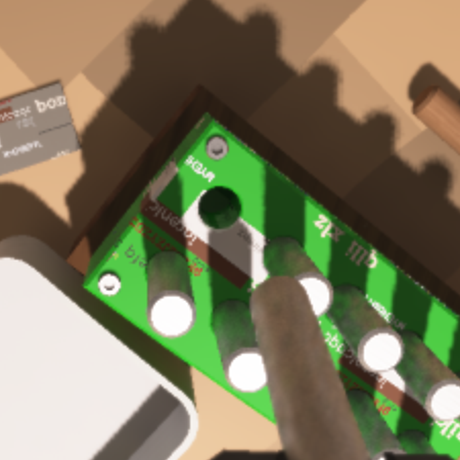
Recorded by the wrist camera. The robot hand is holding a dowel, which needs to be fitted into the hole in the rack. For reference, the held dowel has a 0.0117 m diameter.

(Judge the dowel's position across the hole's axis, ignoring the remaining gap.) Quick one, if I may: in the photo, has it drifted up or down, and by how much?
Down, 6.0 mm
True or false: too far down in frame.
True
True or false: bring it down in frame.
False
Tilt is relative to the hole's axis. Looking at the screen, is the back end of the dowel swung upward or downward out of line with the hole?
downward
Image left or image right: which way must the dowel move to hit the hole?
Image left
